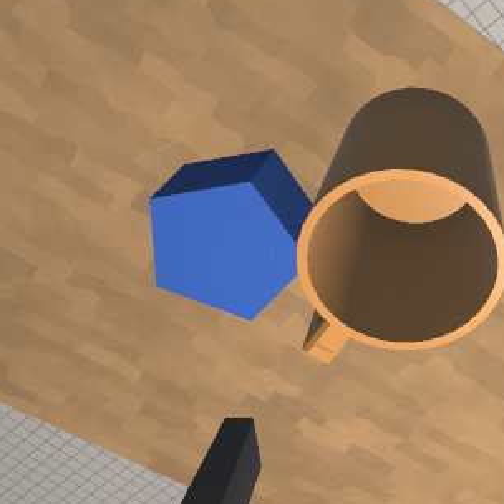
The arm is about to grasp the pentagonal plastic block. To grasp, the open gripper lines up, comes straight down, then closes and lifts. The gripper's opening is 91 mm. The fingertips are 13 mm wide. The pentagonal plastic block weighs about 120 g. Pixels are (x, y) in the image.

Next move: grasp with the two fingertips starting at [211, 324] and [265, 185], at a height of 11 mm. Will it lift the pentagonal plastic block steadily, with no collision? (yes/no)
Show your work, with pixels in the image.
Way in: a finger hits the pentagonal plastic block at [234, 204].
Answer: no
